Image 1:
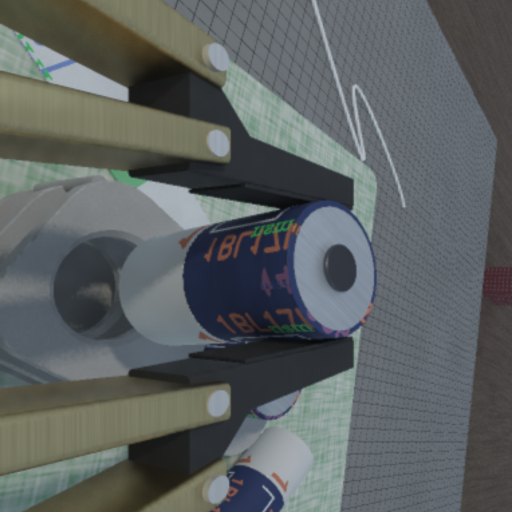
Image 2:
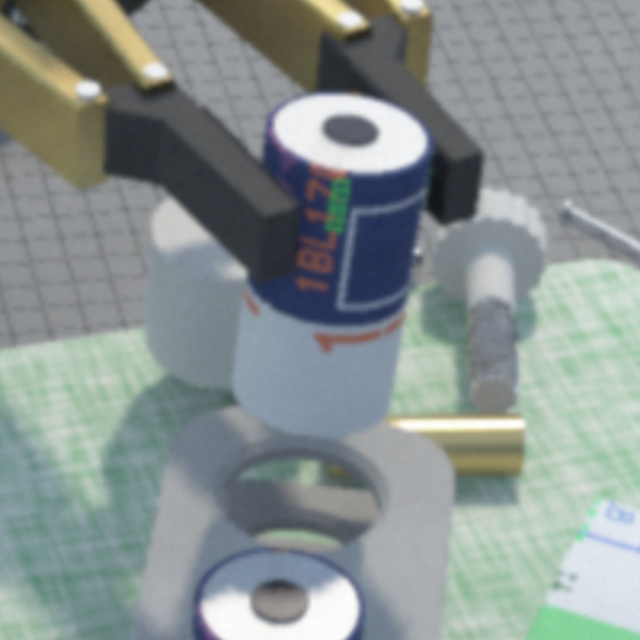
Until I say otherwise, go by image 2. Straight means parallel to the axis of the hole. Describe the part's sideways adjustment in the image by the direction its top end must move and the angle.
Left, 3°
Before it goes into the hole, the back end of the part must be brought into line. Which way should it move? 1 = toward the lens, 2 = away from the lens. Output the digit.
1
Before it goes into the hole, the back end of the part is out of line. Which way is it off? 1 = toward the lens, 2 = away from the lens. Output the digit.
2
